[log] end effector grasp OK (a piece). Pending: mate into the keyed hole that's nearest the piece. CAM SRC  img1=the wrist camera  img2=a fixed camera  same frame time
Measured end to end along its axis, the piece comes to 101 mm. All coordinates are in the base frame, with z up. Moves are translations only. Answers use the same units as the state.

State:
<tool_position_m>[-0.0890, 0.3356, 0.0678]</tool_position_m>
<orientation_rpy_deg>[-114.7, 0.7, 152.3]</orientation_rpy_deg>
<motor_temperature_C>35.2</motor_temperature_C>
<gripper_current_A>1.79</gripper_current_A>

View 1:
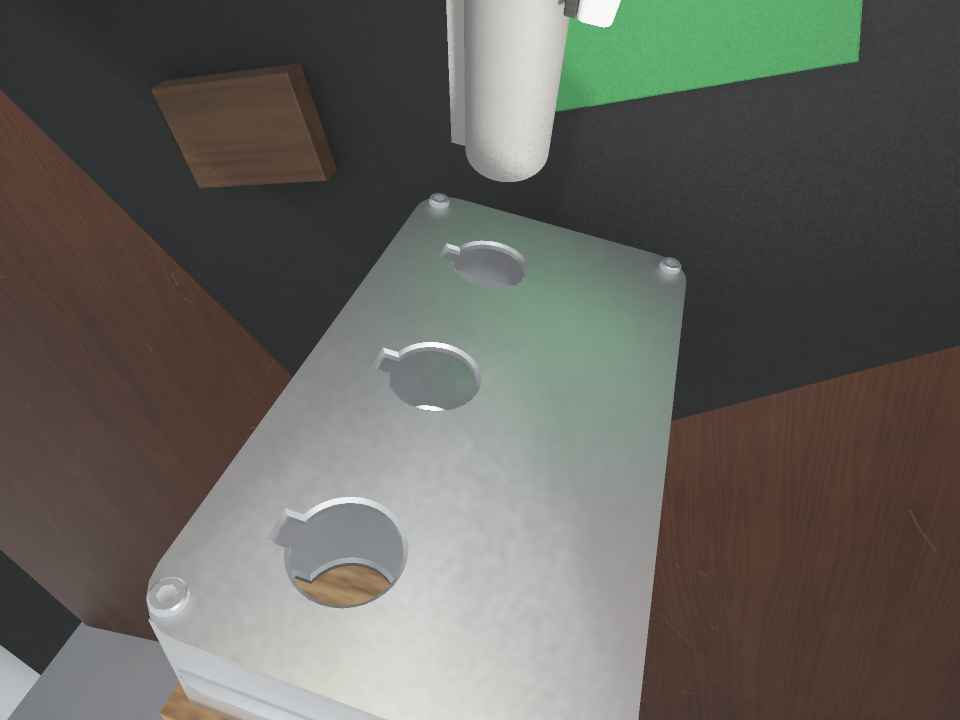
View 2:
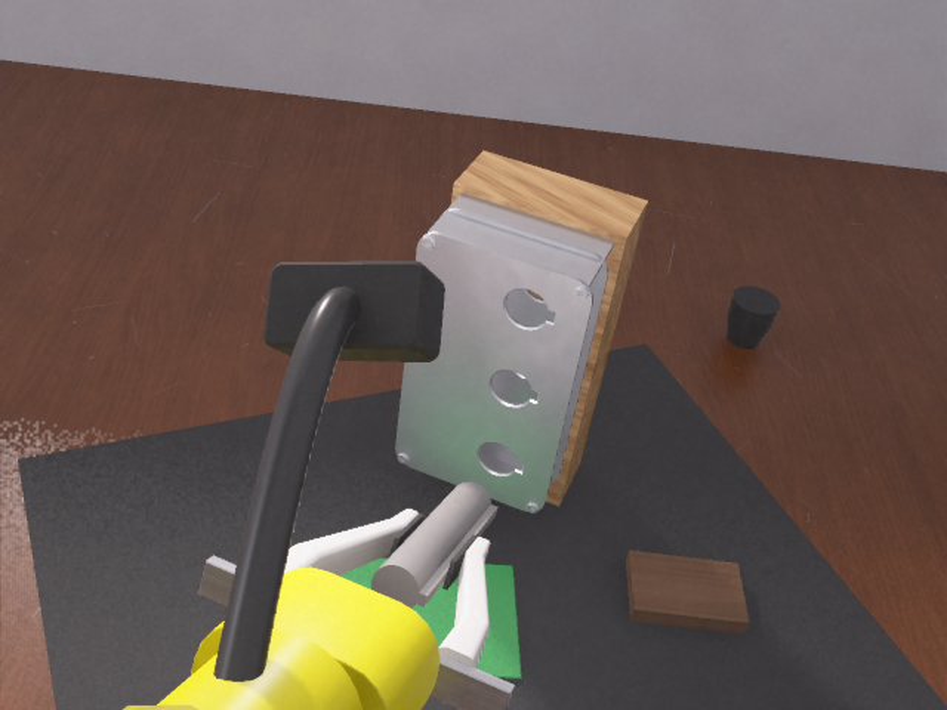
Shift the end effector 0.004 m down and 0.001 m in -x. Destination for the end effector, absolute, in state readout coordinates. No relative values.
[-0.0900, 0.3356, 0.0638]
